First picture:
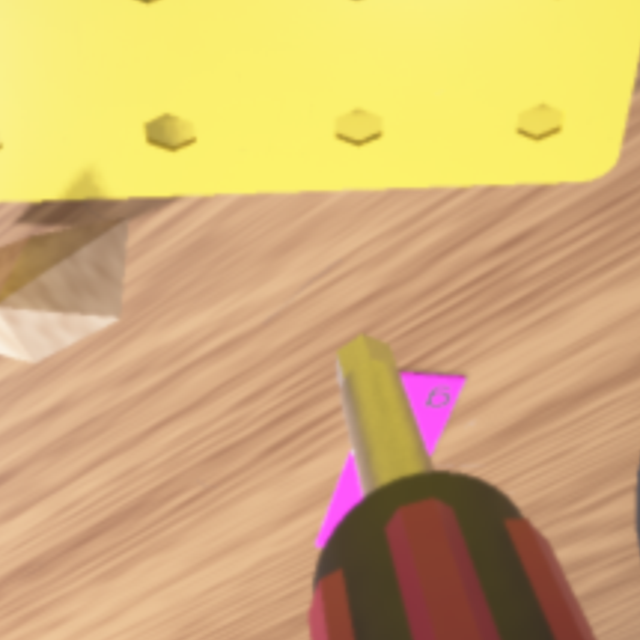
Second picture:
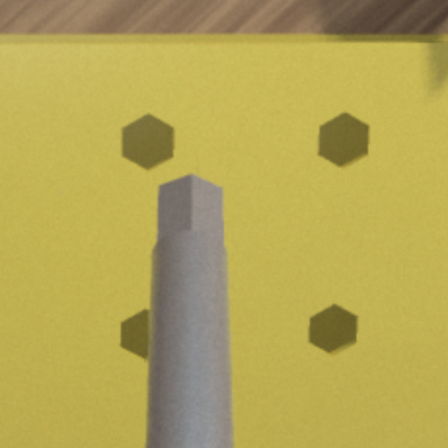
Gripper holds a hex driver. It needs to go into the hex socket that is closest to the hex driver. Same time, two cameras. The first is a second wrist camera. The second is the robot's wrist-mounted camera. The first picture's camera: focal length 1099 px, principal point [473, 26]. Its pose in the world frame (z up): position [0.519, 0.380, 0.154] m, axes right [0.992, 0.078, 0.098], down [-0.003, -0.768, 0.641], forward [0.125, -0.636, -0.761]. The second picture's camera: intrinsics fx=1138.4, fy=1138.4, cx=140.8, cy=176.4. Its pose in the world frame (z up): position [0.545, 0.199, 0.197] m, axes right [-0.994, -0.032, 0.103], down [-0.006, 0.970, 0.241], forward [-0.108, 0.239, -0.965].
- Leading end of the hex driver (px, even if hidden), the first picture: [363, 360]
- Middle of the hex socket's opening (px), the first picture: [358, 127]
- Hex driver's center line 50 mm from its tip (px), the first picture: [422, 564]
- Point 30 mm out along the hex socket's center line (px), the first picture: [362, 260]
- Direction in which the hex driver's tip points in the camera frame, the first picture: [-0.22, -0.14, 0.96]
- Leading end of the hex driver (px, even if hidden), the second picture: [189, 196]
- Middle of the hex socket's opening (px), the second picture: [148, 142]
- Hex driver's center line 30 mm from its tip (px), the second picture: [189, 397]
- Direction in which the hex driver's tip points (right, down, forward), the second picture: [0.03, -0.71, 0.70]
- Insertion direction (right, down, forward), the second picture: [-0.10, -0.24, 0.96]
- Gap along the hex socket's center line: 46.3 mm
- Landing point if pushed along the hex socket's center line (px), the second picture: [149, 124]
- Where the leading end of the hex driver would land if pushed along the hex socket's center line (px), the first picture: [358, 140]

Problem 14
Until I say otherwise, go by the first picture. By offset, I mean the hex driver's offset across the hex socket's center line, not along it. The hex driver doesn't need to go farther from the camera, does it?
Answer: No, it doesn't.

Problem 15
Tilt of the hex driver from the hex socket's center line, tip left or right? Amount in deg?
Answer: Left, 7°

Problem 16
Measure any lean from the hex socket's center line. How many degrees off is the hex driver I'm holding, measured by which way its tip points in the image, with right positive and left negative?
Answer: -7°

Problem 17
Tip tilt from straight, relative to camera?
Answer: 31° away from the camera.

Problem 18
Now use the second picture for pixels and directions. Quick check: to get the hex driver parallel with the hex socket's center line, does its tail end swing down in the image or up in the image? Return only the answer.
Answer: Up

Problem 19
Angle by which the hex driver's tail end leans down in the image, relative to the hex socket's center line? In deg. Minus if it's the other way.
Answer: 31
